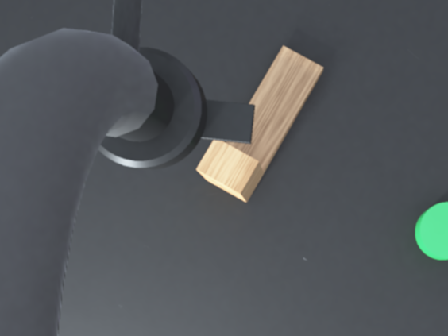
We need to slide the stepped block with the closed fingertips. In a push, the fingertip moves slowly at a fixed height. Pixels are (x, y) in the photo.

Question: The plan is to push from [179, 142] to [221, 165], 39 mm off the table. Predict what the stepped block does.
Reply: It slides, and turns counterclockwise by about 20° (seen from above).
